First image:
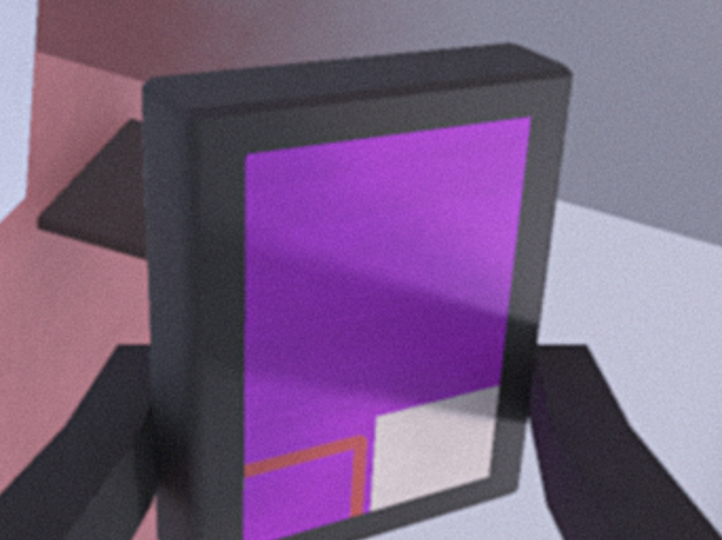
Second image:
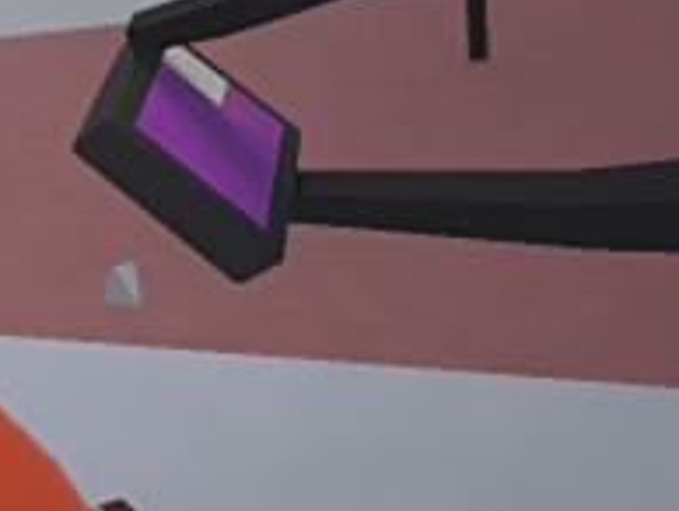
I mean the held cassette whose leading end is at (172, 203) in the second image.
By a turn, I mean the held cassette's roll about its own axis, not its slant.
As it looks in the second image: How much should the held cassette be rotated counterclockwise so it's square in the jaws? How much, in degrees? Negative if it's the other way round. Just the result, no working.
-30.7
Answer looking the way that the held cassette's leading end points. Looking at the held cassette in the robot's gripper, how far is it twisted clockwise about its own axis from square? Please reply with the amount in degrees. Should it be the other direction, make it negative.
+30.7
